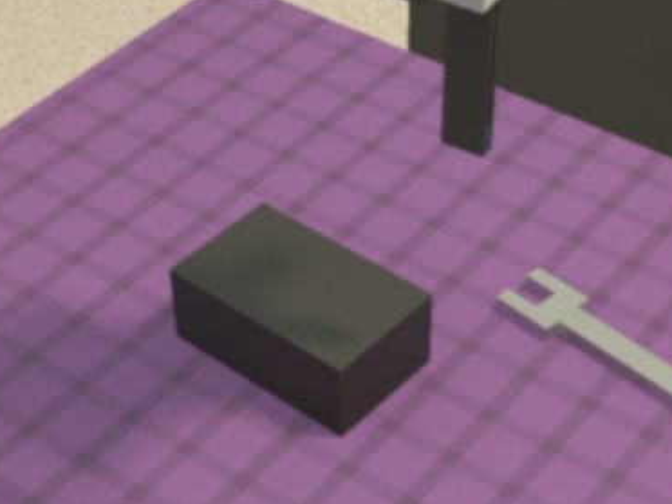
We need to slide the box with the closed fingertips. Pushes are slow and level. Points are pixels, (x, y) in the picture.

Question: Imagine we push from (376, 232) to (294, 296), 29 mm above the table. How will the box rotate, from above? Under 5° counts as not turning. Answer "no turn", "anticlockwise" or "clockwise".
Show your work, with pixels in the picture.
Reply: In the picture, it goes mostly left.
The center of mass is at (300, 315). Projected to the push's height, it's at (300, 309).
The push's line passes above the center of mass.
Pushing left, above the center of mass, turns it counterclockwise.
Answer: anticlockwise
